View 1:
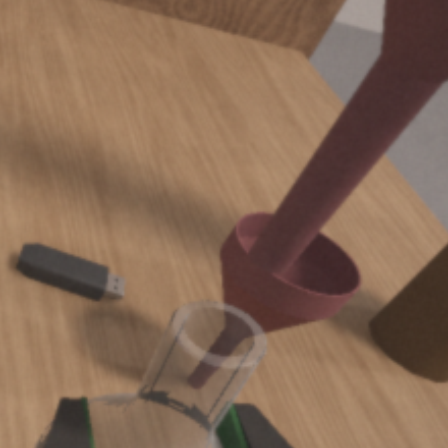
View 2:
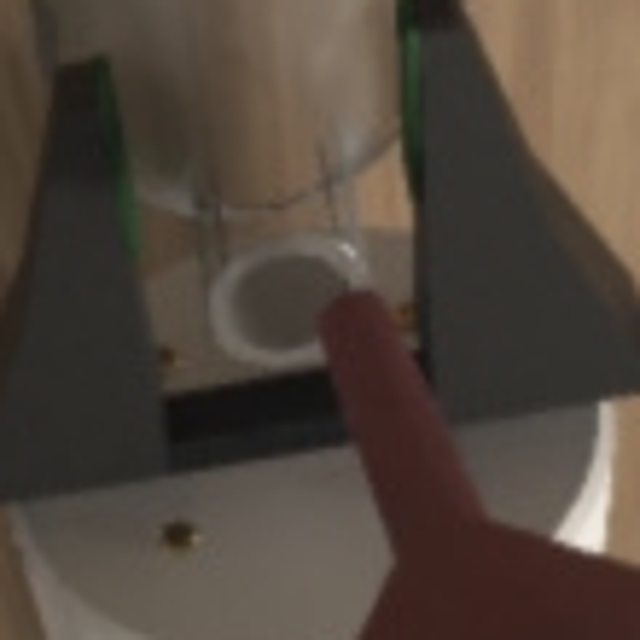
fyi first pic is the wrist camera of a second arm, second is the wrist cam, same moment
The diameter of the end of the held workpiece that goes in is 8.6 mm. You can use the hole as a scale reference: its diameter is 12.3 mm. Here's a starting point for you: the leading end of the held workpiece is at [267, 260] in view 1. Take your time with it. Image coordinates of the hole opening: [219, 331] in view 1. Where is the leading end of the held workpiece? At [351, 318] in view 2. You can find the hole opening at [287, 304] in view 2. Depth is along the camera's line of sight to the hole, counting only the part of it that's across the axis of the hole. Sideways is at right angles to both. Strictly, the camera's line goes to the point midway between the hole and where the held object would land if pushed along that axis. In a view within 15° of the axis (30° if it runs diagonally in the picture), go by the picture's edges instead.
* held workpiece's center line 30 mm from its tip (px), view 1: [408, 72]
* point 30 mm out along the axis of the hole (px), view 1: [309, 169]
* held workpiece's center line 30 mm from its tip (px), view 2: [444, 545]
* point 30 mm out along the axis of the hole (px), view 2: [319, 523]
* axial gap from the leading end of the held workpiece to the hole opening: 0.011 m
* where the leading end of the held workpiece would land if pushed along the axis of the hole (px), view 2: [339, 245]
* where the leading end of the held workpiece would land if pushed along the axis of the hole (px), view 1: [239, 308]

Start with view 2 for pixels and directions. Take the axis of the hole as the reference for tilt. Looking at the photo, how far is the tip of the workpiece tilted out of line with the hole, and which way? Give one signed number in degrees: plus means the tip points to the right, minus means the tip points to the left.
-8°

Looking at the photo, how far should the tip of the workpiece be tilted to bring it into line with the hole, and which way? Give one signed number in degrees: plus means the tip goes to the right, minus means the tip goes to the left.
8°

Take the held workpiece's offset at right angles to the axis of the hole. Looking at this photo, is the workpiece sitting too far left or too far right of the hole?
It's sitting too far right.

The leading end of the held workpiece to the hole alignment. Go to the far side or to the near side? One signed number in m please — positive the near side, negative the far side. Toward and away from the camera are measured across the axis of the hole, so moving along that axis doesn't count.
-0.006

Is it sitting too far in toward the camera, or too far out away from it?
Too far in toward the camera
